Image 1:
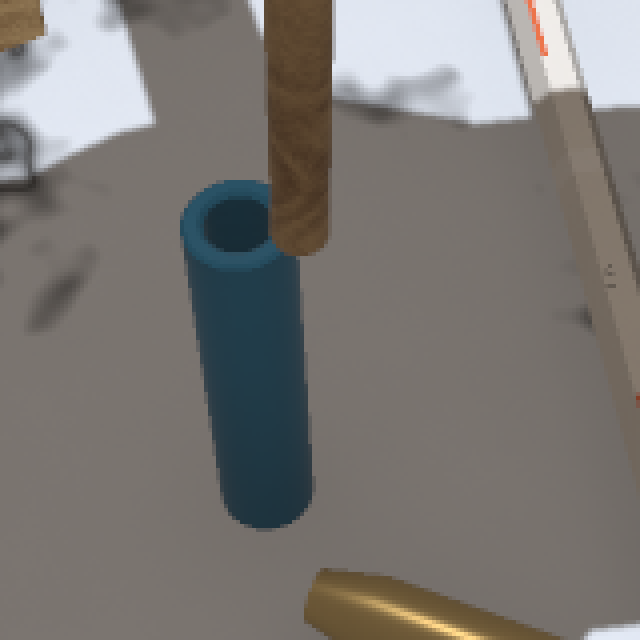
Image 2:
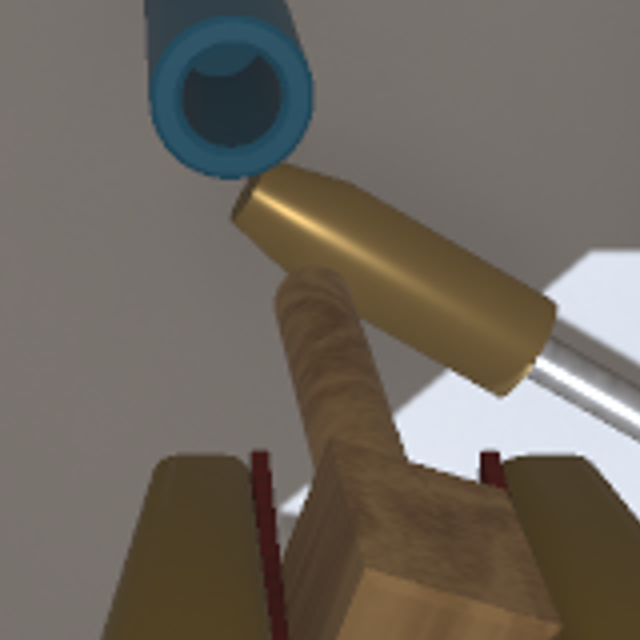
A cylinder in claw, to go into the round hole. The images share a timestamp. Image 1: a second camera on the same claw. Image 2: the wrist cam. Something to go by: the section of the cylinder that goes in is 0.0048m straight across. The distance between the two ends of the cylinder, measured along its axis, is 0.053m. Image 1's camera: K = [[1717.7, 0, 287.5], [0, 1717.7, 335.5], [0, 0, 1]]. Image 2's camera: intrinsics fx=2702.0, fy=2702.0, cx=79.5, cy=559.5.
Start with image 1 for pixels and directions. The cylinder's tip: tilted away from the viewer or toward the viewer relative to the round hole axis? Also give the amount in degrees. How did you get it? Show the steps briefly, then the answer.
Tip at [300, 232]
20 mm back along its center line: [299, 69]
If it were straight, that would be at [289, 60]
The difference has a component of 9.8 px toward the viewer
At about 10.27 px/mm, that's 9.8 / 10.27 = 1.0 mm
Its rear end leans asin(1.0 / 20) = 3° that way, so its tip points away from the viewer
Answer: Away, 3°
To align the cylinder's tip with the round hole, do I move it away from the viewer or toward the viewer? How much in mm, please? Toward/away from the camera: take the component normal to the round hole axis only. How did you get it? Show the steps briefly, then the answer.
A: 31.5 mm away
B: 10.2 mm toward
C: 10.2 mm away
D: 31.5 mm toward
Tip at [300, 232], round hole at [237, 221]
Gap along the axis ≈ 10.7 mm
Pushed straight in, it lands at [304, 308]
Its miss has a component of 92.2 px toward the viewer
Scale that way ≈ 9.08 px/mm
Offset = 92.2 / 9.08 = 10.2 mm
Answer: C
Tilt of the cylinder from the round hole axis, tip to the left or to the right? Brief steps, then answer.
Tip at [300, 232]
20 mm back along its center line: [299, 69]
If it were straight, that would be at [289, 60]
The difference has a component of 8.6 px to the right
At about 13.98 px/mm, that's 8.6 / 13.98 = 0.6 mm
Its rear end leans asin(0.6 / 20) = 2° that way, so its tip points to the left
Answer: Left
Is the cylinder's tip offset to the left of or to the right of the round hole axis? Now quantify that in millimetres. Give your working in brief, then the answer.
Tip at [300, 232], round hole at [237, 221]
Gap along the axis ≈ 10.7 mm
Pushed straight in, it lands at [304, 308]
Its miss has a component of 59.3 px to the right
Scale that way ≈ 11.36 px/mm
Offset = 59.3 / 11.36 = 5.2 mm
Answer: Right, 5.2 mm
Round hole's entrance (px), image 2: [231, 99]
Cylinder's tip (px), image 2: [313, 303]
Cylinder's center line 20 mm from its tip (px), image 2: [347, 420]
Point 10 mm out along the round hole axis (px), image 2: [238, 132]
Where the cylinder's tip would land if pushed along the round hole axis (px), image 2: [302, 259]
